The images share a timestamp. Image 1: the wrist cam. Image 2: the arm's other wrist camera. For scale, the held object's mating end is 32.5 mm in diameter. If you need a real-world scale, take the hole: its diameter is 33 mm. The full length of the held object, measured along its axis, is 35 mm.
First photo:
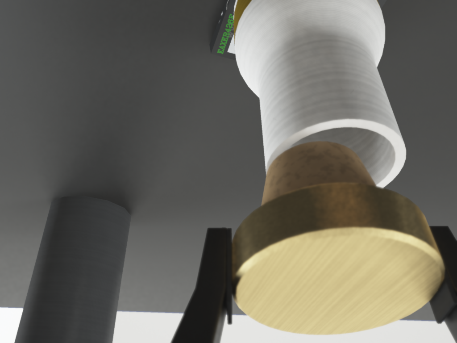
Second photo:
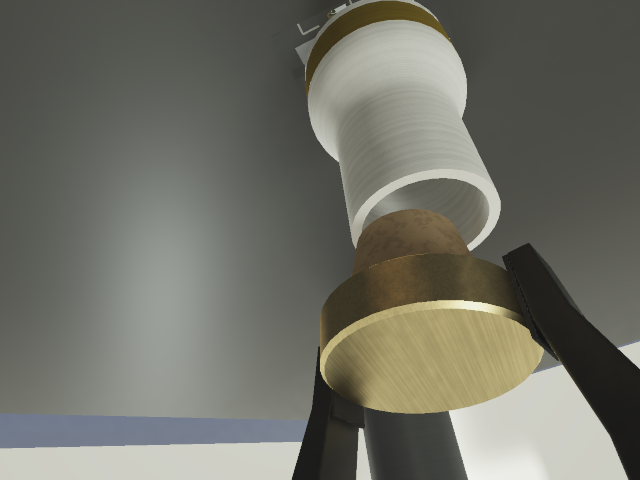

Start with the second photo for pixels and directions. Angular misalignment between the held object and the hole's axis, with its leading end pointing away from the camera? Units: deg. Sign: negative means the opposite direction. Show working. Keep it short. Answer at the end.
Leading end at (407, 246)
30 mm back along its center line: (425, 348)
If it were straight, that would be at (435, 352)
The difference has a component of 5.4 px nearer to the camera
At about 2.01 px/mm, that's 5.4 / 2.01 = 2.7 mm
Its back end leans asin(2.7 / 30) = 5° that way, so its leading end points further from the camera
Answer: 5
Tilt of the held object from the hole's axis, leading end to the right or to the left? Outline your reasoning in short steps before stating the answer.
Leading end at (407, 246)
30 mm back along its center line: (425, 348)
If it were straight, that would be at (435, 352)
The difference has a component of 8.2 px to the left
At about 4.69 px/mm, that's 8.2 / 4.69 = 1.7 mm
Its back end leans asin(1.7 / 30) = 3° that way, so its leading end points to the right
Answer: Right
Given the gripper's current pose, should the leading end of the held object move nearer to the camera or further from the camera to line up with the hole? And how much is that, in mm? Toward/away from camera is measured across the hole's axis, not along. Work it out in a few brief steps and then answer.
The second photo: leading end at (407, 246), hole at (424, 225)
The first photo: leading end at (313, 176), hole at (334, 167)
Let g be the gap along the axis, d the offset away from the second photo's camera, and s the offset to the right in the second photo
s ≈ -5.8 mm
In the second photo it looks 3.8 mm out along the axis: 0.77 g + 0.63 d + 0.02 s = 3.8
In the first photo it looks -5.9 mm across the axis (right is positive): -0.66 d + 0.75 s = -5.9
Solving: g = 3.2 mm, d = 2.3 mm
Answer: Nearer, 2.3 mm
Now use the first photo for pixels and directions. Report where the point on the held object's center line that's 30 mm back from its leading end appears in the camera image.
(331, 273)
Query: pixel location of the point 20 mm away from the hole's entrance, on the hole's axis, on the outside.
(347, 230)
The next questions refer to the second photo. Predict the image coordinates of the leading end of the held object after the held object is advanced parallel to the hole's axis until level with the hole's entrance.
(404, 237)
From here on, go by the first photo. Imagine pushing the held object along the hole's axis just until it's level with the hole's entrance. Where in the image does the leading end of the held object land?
(312, 167)
